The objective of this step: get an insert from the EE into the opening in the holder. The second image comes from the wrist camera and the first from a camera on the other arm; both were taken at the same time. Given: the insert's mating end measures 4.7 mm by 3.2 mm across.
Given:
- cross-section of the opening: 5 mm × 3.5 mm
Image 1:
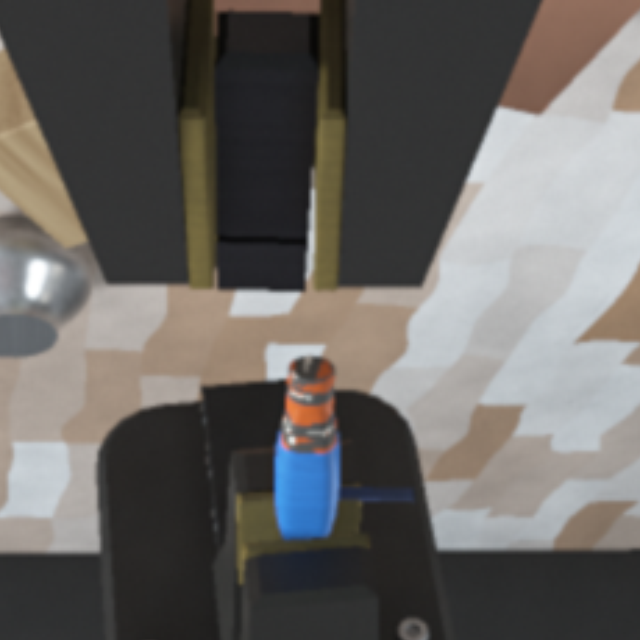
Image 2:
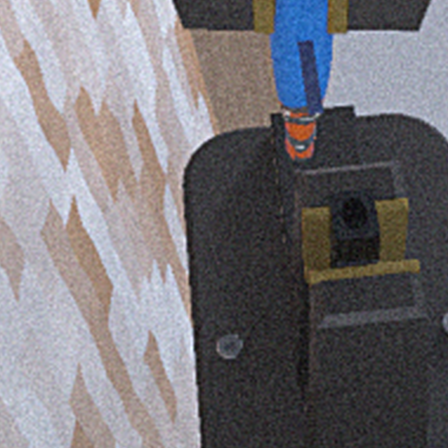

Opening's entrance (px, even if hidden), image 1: (261, 264)
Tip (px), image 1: (311, 367)
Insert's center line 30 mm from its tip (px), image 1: (305, 527)
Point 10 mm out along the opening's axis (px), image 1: (259, 336)
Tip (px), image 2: (299, 144)
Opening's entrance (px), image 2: (354, 213)
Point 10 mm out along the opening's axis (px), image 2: (355, 170)
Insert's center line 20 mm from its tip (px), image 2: (300, 31)
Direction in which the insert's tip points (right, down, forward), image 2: [0.04, 0.54, 0.84]
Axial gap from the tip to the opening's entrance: 24.1 mm
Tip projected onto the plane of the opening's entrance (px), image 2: (304, 253)
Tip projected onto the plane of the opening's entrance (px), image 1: (324, 202)
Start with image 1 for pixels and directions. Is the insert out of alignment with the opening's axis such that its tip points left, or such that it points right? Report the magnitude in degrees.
Left, 1.3 degrees
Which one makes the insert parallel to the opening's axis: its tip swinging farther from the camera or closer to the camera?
Closer
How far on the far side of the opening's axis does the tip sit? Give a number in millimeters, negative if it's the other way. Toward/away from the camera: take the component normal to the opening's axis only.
7.3
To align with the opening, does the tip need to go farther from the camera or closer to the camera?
Closer
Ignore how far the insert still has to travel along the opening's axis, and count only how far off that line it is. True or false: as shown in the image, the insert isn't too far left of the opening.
True
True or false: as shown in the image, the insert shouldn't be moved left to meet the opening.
False
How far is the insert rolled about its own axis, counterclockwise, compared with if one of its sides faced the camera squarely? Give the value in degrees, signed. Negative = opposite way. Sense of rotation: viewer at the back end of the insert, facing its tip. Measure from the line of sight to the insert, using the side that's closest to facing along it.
-1.0
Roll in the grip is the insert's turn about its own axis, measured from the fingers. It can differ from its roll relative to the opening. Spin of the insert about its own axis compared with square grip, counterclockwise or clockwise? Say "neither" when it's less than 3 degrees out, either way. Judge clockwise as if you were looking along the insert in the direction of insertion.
Counterclockwise
